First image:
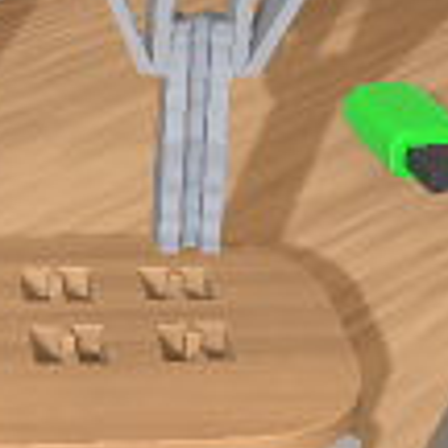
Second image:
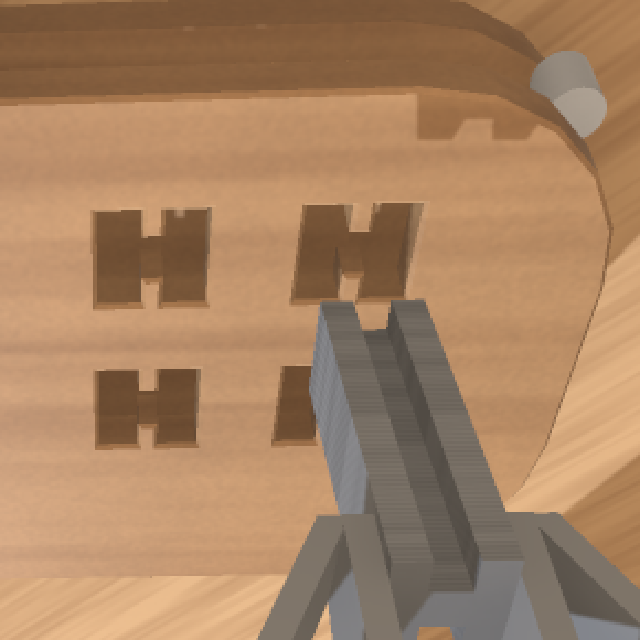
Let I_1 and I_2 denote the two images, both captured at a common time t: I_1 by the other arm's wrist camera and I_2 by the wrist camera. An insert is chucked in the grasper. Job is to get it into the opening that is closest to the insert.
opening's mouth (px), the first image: [177, 282]
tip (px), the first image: [184, 243]
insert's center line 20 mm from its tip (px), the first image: [191, 110]
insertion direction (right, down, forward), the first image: [-0.08, 0.86, 0.51]
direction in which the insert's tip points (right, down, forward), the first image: [-0.07, 0.92, 0.38]
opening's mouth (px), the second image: [357, 255]
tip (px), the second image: [365, 345]
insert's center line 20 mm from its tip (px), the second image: [409, 488]
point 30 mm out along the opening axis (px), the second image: [409, 507]
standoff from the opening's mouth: 8 mm
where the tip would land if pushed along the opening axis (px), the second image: [353, 284]
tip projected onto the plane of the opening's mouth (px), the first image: [181, 292]
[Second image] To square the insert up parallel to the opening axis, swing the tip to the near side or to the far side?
near side
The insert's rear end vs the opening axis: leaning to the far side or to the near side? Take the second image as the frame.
near side
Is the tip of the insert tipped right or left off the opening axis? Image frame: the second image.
left
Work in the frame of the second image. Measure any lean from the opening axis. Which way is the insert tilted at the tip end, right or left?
Left
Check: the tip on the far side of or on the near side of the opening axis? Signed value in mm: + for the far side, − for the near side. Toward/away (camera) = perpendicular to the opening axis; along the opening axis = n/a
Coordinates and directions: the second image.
3
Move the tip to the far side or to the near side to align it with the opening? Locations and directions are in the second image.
near side
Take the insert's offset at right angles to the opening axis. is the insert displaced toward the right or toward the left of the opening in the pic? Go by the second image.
toward the left
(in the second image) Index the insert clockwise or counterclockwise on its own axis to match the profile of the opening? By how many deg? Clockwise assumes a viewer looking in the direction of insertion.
0°
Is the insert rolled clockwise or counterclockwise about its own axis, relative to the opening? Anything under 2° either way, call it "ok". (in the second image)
ok
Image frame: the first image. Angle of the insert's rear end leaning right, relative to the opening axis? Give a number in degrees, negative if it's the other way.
-1
